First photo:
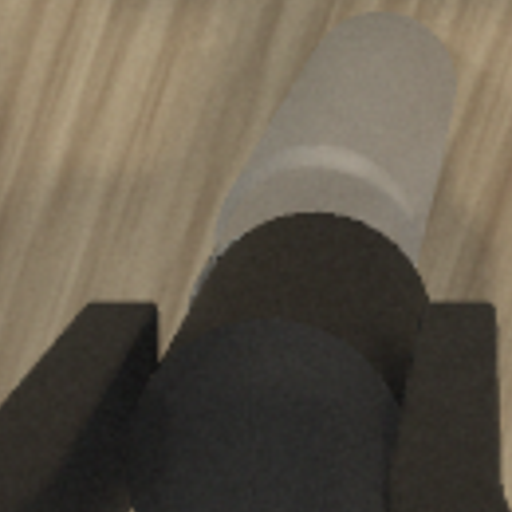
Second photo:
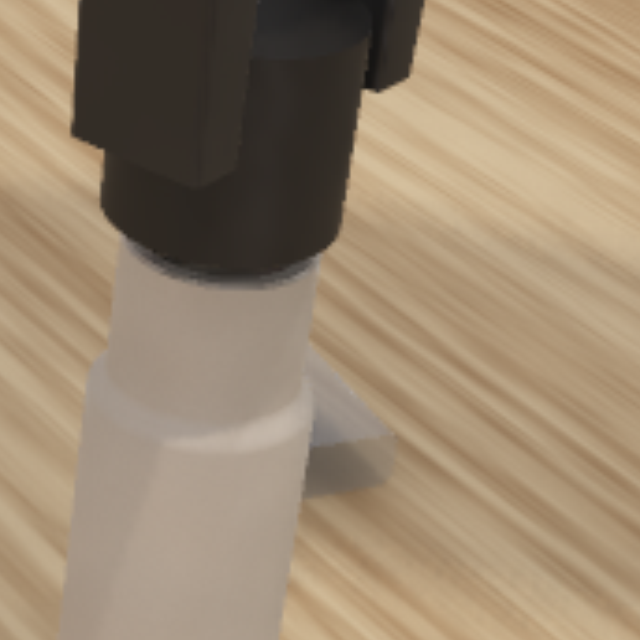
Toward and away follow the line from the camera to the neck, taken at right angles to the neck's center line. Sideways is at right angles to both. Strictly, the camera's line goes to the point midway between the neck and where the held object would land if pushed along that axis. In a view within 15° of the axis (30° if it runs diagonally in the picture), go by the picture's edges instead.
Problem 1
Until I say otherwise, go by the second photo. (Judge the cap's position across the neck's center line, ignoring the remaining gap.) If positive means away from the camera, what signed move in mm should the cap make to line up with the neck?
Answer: +4.9 mm

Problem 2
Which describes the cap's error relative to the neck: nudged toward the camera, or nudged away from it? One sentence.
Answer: It's nudged toward the camera.

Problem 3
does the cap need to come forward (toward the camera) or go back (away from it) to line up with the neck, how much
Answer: back, 4.9 mm
